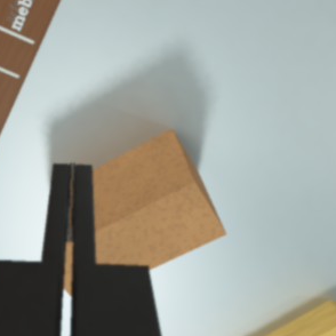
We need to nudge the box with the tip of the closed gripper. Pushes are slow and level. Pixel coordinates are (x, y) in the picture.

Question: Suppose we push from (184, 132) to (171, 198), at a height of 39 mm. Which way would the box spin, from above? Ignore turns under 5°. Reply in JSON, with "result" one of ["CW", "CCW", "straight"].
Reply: {"result": "CW"}
